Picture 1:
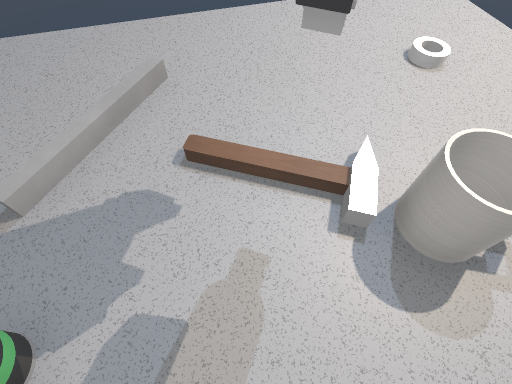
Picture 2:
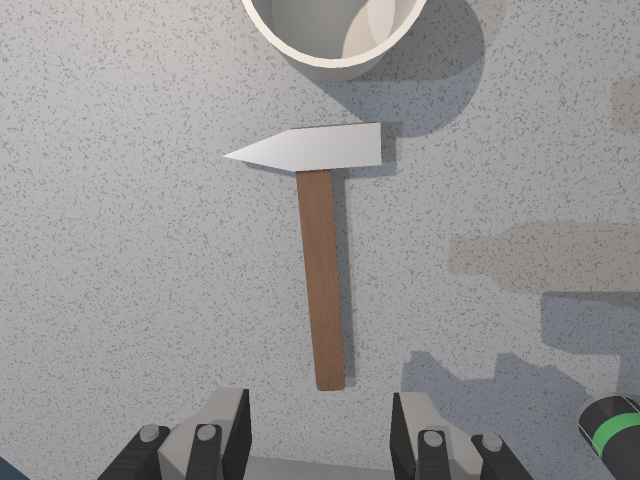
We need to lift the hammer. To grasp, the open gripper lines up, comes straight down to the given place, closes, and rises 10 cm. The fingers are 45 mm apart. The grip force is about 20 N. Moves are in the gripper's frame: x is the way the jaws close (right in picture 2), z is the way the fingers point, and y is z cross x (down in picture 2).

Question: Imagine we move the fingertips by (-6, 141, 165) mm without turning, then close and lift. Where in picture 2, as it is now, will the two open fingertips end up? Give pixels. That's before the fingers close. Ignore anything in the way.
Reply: (291, 399) and (344, 400)

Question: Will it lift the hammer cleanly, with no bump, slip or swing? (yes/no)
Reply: no
